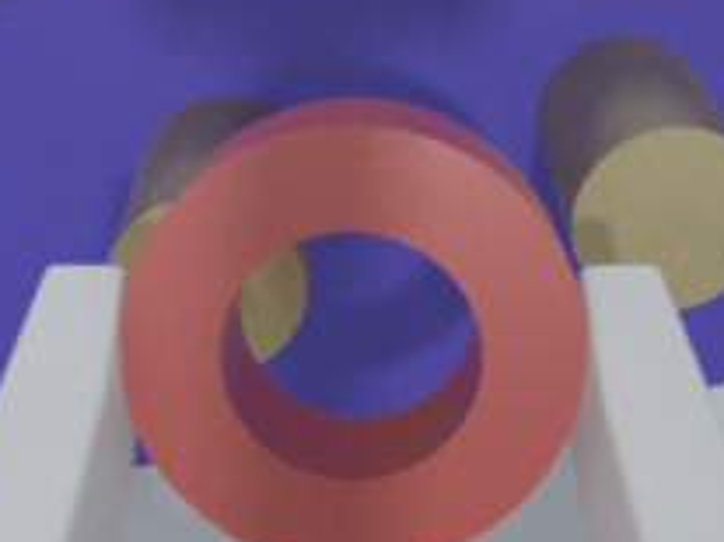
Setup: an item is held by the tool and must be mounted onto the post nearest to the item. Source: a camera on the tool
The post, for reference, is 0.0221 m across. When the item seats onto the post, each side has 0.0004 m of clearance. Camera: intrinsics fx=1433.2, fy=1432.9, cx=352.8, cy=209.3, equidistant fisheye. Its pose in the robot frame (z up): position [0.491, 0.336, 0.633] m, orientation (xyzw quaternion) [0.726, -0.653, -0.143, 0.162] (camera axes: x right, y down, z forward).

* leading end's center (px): [357, 306]
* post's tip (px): [205, 288]
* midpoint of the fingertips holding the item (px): [353, 336]
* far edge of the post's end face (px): [200, 374]
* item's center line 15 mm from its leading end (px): [351, 355]
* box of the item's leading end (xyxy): [149, 97, 567, 499]
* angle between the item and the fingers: 26°
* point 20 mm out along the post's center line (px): [188, 385]
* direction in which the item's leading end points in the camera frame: [0.04, -0.22, 0.97]

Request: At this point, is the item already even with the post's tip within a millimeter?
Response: no
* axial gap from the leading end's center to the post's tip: 15.7 mm
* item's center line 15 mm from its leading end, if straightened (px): [358, 388]
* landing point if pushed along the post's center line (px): [356, 236]
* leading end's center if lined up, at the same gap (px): [192, 363]

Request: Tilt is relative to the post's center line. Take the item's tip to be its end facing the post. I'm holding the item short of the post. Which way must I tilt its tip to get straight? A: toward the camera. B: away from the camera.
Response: A

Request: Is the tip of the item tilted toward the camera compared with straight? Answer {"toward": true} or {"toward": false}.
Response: {"toward": false}

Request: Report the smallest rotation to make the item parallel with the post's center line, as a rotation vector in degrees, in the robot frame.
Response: [4, -12, 0]

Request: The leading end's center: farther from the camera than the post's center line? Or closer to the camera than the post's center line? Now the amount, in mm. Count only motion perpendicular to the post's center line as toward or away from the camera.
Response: closer, 8.1 mm

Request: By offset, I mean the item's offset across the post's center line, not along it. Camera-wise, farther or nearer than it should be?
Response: Nearer

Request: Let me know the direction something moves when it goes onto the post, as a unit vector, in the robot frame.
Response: [0.00, 0.00, -1.00]

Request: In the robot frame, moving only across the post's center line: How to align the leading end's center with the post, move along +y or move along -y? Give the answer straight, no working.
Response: +y

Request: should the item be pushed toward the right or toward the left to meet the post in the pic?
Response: toward the left

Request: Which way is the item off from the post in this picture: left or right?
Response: right

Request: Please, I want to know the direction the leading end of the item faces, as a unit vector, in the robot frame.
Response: [-0.21, -0.06, -0.98]

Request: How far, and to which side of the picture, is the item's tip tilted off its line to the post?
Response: 4° to the right

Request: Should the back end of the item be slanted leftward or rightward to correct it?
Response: It should be slanted rightward.

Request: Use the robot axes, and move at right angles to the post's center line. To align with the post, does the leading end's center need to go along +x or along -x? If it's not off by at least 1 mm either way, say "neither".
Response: -x
